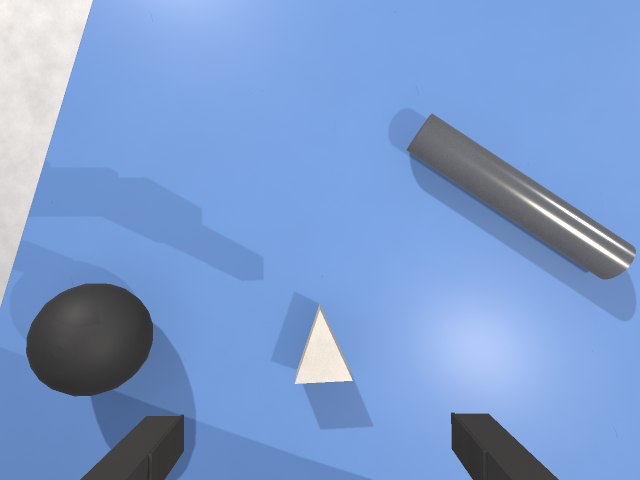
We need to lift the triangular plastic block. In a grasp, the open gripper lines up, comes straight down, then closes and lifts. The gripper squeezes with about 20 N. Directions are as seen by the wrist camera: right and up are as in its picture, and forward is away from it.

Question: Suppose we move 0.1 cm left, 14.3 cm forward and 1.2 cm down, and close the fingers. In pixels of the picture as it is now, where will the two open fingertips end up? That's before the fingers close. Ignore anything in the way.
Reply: [252, 351] and [383, 350]

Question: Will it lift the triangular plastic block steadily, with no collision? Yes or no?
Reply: Yes

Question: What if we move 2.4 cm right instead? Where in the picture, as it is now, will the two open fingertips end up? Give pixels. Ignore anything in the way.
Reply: [250, 432] and [517, 430]
